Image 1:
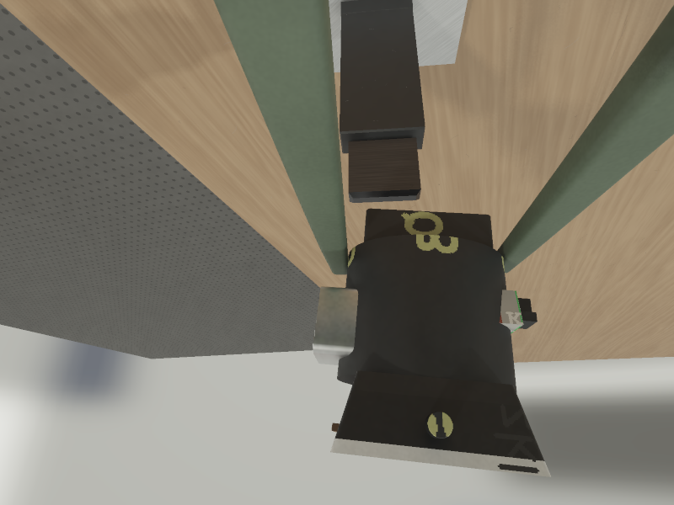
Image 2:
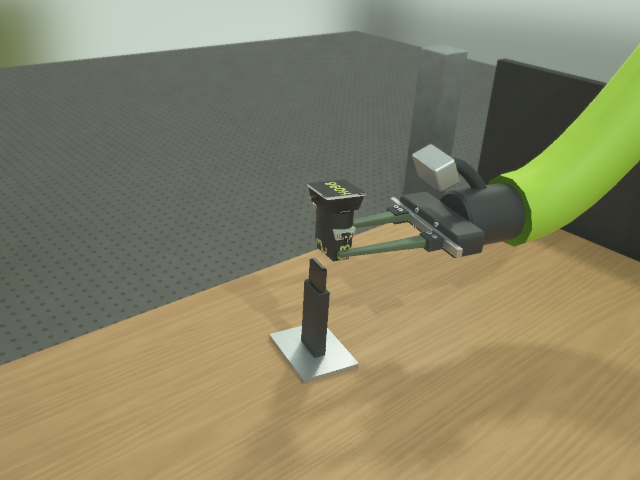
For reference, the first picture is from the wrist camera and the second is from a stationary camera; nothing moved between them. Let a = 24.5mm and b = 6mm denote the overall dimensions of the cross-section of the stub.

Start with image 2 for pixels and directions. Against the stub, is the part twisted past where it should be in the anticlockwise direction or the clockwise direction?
clockwise
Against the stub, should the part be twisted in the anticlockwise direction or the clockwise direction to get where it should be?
anticlockwise
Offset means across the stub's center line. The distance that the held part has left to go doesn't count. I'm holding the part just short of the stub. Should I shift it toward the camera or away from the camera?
I should shift it away from the camera.
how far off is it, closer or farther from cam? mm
closer, 5.7 mm
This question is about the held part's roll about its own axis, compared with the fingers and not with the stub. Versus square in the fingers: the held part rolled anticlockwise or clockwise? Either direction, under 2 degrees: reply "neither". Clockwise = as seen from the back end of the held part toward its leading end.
neither
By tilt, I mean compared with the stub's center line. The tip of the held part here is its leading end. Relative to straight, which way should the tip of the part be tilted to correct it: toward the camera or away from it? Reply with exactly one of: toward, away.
away
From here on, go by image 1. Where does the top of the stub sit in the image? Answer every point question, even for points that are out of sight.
(384, 199)
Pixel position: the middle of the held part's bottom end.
(423, 225)
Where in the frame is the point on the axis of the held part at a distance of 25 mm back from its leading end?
(423, 303)
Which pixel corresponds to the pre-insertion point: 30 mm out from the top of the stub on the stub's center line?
(388, 281)
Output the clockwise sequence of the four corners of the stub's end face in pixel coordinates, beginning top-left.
(352, 198), (416, 195), (415, 200), (353, 203)
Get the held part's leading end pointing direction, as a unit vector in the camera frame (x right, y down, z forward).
[0.10, -0.89, 0.44]
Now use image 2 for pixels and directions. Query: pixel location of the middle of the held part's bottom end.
(332, 252)
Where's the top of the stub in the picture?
(318, 263)
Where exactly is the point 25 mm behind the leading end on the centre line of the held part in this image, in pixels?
(333, 228)
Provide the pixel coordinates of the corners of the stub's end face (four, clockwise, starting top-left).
(311, 258), (314, 257), (325, 268), (322, 268)
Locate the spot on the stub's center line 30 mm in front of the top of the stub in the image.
(320, 235)
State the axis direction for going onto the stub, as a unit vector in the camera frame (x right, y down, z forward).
[-0.06, 0.88, 0.46]
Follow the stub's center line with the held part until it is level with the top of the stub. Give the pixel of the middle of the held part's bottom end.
(331, 267)
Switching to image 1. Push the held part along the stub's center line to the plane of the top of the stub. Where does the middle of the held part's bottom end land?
(419, 184)
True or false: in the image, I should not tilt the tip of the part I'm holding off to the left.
False
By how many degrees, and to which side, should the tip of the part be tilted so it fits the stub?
4.5° to the left
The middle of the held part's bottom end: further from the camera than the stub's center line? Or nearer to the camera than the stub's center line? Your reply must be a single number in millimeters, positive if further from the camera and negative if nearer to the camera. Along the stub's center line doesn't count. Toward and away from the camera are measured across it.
-7.1
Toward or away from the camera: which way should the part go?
Away from the camera
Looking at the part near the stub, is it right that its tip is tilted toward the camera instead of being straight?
No
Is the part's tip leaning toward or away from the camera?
It's leaning away from the camera.
